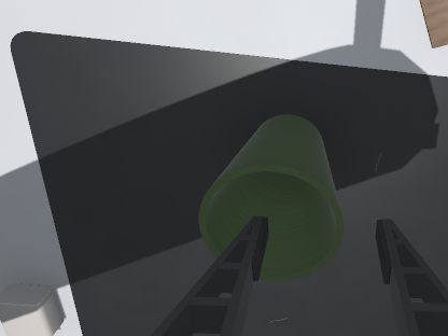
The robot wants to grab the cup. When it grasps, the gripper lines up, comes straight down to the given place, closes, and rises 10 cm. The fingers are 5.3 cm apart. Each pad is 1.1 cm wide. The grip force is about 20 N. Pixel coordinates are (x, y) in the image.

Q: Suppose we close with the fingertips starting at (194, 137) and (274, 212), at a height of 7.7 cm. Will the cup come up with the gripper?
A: Yes.
